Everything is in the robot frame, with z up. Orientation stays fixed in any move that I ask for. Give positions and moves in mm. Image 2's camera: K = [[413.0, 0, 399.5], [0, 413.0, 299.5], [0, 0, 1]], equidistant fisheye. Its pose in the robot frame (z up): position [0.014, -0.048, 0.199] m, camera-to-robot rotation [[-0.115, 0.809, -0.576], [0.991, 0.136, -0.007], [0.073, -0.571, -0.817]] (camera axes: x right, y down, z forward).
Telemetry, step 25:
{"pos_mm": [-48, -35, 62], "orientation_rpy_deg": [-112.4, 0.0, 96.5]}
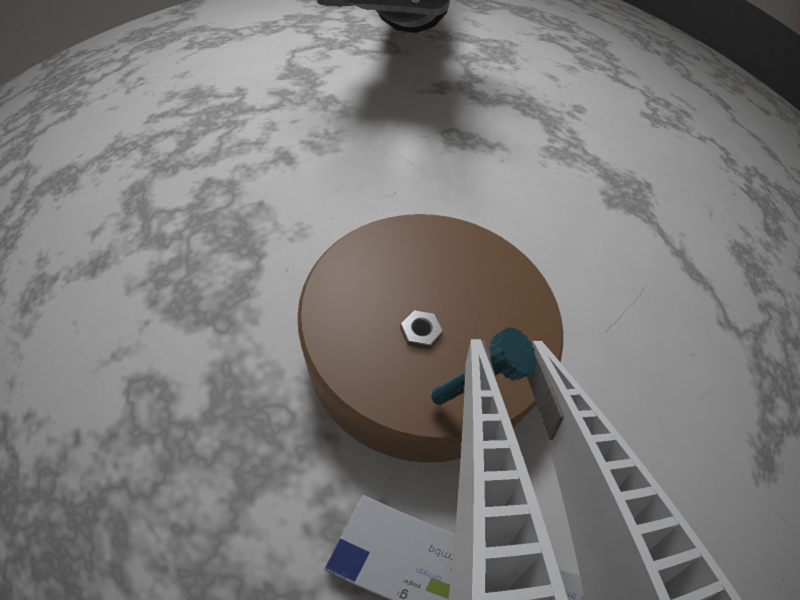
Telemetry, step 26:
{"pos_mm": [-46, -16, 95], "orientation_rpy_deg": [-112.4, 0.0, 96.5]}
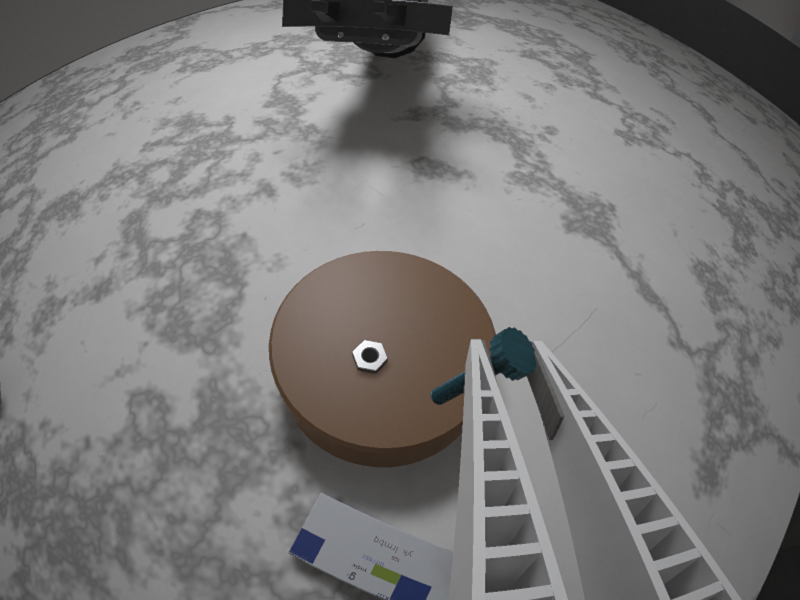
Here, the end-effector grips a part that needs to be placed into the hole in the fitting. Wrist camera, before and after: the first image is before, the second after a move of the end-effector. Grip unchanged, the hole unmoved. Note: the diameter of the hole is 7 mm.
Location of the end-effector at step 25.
[-48, -35, 62]
